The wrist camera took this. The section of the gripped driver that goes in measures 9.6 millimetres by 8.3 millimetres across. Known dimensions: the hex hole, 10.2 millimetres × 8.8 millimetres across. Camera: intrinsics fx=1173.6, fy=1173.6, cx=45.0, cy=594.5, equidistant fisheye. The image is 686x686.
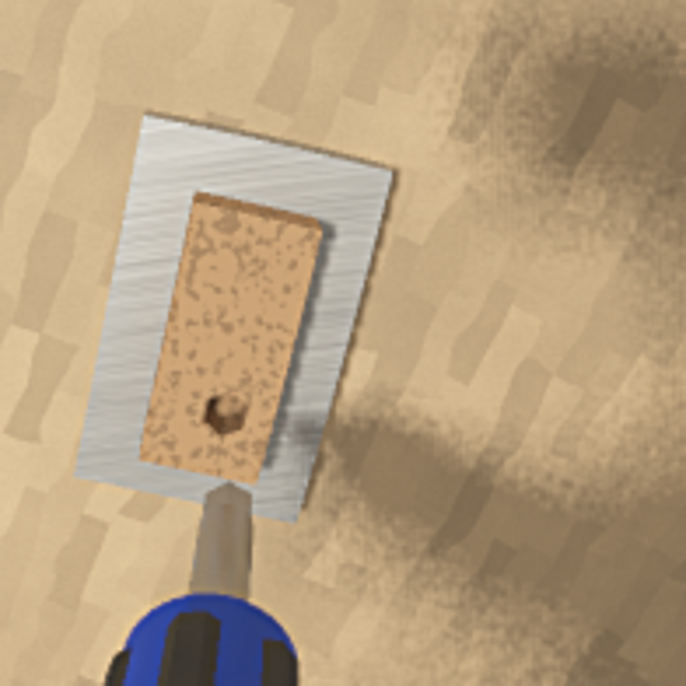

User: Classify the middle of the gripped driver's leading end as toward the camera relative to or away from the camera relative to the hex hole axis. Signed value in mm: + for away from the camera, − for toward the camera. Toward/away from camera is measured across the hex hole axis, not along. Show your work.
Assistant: Tip at (228, 504), hex hole at (225, 415)
Gap along the axis ≈ 43.5 mm
Pushed straight in, it lands at (225, 415)
Its miss has a component of 0.5 px toward the camera
Scale that way ≈ 4.35 px/mm
Offset = 0.5 / 4.35 = 0.1 mm
Final answer: -0.1
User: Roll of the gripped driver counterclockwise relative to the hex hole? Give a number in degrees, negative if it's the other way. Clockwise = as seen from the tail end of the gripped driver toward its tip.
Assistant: 13
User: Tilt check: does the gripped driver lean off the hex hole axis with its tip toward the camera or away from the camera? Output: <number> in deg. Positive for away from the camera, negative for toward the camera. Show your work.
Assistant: If it were straight, the gripped driver would be seen about 26° from end-on
It's seen about 25° from end-on
Its tail end leans 26 - 25 = 1° toward the camera, so its tip points away from the camera
Final answer: 1
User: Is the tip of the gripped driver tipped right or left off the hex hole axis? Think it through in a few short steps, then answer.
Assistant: Tip at (228, 504)
50 mm back along its center line: (212, 651)
If it were straight, that would be at (232, 657)
The difference has a component of 20.0 px left
At about 6.98 px/mm, that's 20.0 / 6.98 = 2.9 mm
Its tail end leans asin(2.9 / 50) = 3° that way, so its tip points right
Final answer: Right
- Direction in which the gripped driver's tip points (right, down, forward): [0.18, -0.49, 0.85]
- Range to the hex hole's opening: 25.2 cm
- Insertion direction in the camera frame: [0.13, -0.50, 0.85]
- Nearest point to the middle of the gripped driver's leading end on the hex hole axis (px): (228, 504)
